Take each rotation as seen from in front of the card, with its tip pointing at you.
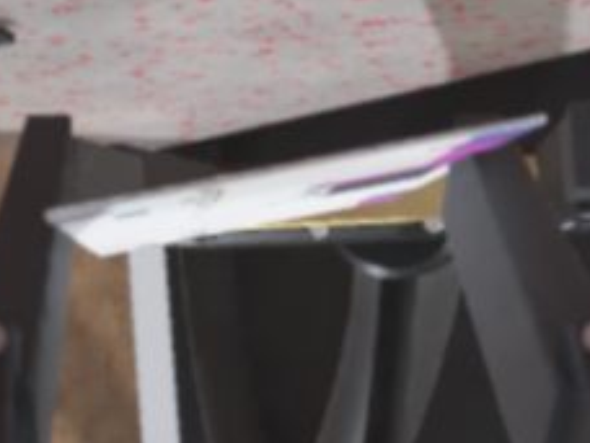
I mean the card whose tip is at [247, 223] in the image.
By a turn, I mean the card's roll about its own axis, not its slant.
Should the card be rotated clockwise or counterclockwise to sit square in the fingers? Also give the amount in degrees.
counterclockwise, 11°
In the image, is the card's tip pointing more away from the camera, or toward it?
away
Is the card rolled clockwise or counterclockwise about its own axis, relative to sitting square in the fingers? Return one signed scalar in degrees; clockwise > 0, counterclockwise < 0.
11
